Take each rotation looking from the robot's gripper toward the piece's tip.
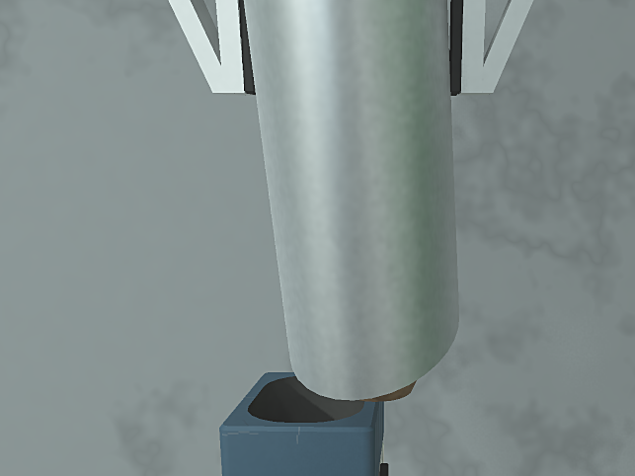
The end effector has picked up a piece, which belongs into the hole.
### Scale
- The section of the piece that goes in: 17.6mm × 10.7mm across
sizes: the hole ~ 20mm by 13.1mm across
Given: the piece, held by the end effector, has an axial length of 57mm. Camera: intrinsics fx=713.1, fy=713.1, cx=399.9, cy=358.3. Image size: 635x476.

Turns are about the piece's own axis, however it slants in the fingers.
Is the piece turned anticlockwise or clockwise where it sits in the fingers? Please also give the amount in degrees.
3° clockwise
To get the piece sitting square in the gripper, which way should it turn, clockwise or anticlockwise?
Anticlockwise
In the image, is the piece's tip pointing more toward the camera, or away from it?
Away
